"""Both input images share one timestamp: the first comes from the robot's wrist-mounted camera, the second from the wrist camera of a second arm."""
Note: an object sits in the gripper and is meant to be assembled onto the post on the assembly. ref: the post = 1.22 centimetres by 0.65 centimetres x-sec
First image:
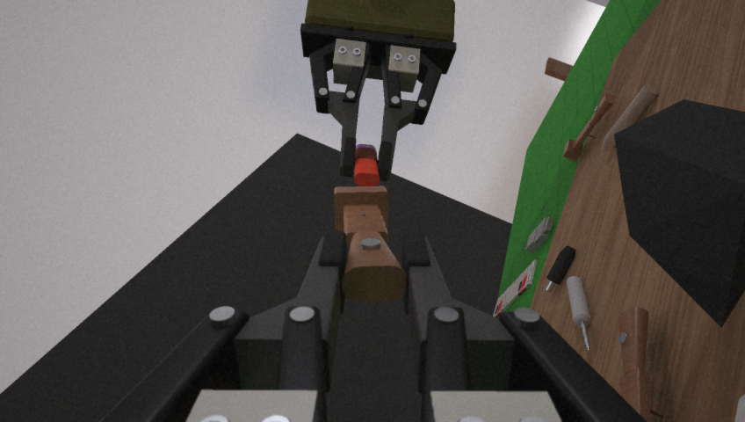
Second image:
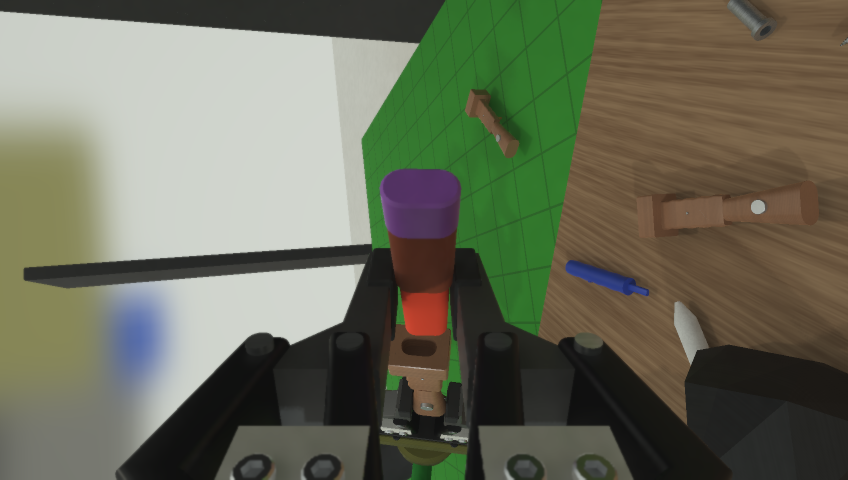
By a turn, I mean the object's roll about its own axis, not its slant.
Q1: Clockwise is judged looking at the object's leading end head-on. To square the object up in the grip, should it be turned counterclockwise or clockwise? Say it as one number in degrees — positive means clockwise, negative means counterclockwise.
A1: 0
